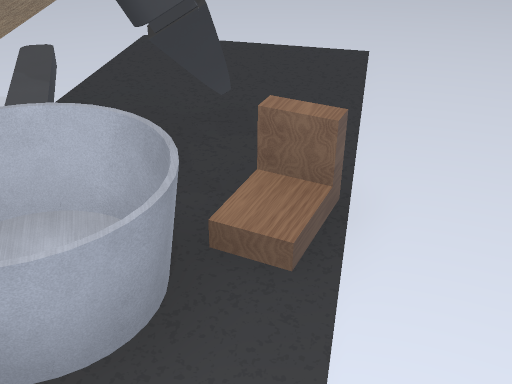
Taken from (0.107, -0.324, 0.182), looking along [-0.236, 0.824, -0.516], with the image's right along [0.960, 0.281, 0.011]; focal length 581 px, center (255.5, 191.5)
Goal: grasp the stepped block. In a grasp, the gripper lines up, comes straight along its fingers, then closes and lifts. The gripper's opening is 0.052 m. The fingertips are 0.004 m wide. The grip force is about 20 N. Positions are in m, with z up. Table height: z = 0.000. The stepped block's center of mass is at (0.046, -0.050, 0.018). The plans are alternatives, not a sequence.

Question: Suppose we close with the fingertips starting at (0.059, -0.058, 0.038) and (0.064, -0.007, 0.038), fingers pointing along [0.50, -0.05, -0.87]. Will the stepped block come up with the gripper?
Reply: Yes

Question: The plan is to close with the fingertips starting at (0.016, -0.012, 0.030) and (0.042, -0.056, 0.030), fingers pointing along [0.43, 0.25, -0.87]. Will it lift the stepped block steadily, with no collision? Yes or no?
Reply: No

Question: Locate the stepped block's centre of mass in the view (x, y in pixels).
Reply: (286, 184)

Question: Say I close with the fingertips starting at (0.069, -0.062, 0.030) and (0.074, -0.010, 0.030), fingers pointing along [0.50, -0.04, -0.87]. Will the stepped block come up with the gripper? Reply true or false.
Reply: true

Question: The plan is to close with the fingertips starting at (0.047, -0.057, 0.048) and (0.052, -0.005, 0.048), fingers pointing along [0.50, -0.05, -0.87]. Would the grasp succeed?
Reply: Yes.

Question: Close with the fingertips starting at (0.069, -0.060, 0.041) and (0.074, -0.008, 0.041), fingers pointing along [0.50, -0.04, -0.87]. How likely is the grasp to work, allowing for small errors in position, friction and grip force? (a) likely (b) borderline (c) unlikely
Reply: a

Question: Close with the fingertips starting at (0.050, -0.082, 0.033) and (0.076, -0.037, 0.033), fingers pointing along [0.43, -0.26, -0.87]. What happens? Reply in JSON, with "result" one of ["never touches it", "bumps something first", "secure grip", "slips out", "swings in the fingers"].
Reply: {"result": "bumps something first"}

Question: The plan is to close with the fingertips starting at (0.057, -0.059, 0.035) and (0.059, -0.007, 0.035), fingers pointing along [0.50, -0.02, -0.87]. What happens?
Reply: It's held firmly, and lifts cleanly.

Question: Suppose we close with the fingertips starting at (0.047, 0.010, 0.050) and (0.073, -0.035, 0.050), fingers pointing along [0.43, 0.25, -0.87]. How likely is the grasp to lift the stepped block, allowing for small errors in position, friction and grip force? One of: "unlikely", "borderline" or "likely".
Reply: unlikely

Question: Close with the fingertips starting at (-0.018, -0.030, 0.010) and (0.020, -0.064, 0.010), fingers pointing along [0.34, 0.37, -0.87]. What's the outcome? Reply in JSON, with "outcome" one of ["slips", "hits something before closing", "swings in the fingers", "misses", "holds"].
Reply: {"outcome": "hits something before closing"}

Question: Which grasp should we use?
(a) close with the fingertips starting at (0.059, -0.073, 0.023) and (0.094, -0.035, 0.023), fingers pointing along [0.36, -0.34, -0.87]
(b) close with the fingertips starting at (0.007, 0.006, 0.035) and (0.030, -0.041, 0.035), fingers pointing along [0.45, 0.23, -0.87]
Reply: (a)
